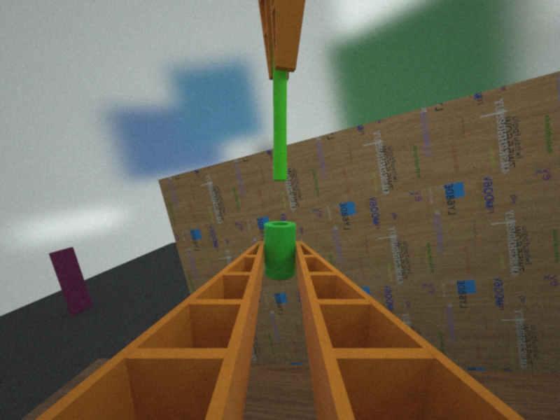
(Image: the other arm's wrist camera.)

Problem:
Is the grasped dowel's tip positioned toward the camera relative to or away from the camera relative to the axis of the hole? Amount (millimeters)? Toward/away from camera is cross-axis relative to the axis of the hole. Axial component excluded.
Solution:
Unclear from this view: probably between 4 mm toward and 10 mm away. A closer look or another angle would help.

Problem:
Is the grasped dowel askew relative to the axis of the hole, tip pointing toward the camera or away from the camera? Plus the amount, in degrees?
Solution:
0 deg

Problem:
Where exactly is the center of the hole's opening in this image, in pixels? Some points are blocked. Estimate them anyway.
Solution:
(280, 223)

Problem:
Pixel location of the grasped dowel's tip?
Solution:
(280, 181)

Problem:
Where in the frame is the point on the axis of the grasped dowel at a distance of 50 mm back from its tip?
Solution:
(280, 97)

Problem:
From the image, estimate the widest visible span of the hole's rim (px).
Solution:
17 px

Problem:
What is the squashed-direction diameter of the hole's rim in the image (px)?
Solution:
3 px

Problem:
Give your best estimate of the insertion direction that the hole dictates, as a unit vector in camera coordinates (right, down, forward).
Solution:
[0.00, 0.99, 0.13]

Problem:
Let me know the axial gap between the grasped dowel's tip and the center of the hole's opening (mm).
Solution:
27 mm

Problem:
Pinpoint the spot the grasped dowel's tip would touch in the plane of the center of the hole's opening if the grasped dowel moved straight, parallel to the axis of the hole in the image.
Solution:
(280, 223)

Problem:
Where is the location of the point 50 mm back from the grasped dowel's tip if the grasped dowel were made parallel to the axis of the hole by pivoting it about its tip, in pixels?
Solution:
(280, 97)
